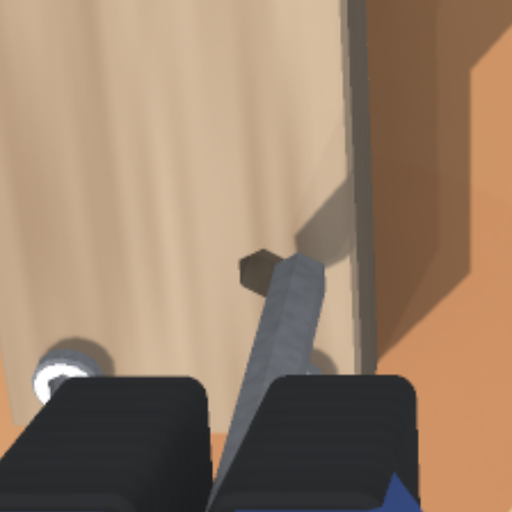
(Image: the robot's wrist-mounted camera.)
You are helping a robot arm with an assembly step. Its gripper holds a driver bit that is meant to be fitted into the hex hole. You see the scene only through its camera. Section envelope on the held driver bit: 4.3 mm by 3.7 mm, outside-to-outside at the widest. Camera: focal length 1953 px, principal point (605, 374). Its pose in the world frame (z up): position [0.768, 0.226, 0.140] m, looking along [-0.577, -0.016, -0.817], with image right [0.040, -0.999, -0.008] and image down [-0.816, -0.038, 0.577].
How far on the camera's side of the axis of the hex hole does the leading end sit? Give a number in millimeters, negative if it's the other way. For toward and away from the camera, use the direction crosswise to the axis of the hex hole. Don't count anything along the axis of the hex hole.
1.8
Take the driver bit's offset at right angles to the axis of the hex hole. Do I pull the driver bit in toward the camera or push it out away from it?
Push it out away from the camera, 1.8 mm.
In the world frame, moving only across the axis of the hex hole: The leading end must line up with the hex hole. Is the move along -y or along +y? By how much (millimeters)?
3.0 mm +y
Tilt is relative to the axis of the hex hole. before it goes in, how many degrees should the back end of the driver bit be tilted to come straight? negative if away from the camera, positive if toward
-4°
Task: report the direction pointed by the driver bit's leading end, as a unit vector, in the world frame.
[-0.06, 0.01, -1.00]
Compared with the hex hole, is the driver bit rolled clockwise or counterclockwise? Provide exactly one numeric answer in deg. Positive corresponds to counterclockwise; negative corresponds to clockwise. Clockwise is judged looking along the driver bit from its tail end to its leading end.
2
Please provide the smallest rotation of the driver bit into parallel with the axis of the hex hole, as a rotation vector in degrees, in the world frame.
[-1, -3, 0]
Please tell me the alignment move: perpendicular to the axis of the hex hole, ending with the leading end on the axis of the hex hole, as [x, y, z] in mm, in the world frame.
[-1.0, 3.0, 0.0]
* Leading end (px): (301, 274)
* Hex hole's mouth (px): (265, 273)
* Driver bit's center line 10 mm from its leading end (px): (284, 341)
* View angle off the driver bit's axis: 30 degrees
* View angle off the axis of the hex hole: 34 degrees
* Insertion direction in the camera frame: [0.01, -0.58, 0.82]
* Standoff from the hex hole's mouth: 1.5 mm
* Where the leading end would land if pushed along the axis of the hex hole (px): (303, 264)
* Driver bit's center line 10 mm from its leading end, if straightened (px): (282, 348)
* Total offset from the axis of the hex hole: 3.2 mm
